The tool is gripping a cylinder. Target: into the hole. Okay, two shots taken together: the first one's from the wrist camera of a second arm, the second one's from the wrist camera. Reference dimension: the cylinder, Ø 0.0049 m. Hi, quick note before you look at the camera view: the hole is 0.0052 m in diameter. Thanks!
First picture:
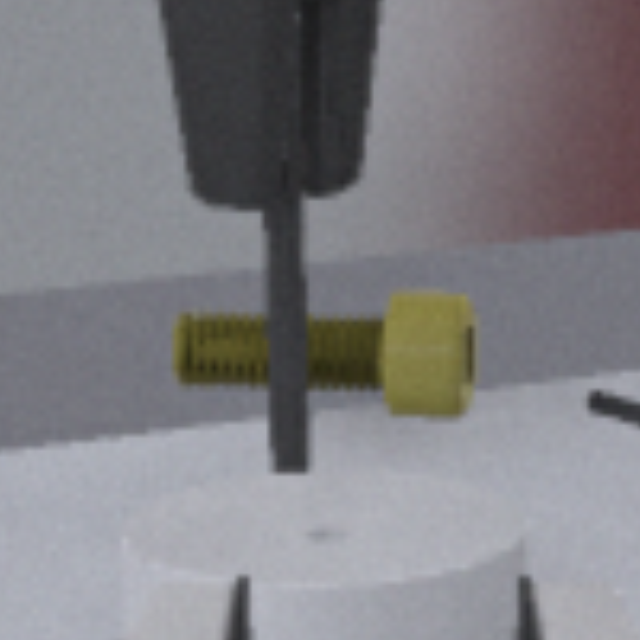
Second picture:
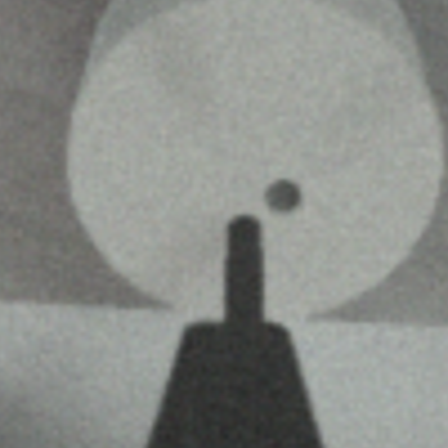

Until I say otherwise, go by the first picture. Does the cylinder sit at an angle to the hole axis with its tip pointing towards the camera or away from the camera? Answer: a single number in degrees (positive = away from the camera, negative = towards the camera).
0
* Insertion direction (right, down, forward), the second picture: [-0.04, -0.55, 0.83]
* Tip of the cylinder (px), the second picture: [244, 230]
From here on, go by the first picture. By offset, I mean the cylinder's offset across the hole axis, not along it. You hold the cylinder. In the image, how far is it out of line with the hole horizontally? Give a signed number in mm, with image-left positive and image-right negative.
+5 mm
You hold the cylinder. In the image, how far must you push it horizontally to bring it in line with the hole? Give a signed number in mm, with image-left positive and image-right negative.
-5 mm
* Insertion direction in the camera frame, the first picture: [0.02, 0.96, 0.28]
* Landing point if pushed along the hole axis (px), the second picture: [244, 201]
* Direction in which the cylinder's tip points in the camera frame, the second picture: [-0.04, -0.55, 0.83]
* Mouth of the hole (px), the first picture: [329, 534]
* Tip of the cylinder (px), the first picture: [290, 469]
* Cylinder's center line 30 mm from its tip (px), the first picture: [284, 230]
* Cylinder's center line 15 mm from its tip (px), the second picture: [244, 294]
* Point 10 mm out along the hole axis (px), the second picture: [285, 235]
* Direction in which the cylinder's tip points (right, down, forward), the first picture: [0.02, 0.96, 0.28]
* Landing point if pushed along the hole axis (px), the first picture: [292, 528]
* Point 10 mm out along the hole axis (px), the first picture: [327, 456]
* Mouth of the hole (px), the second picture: [283, 197]
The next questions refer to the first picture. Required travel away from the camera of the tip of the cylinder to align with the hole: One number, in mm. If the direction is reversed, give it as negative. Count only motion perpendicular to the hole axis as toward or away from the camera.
-3
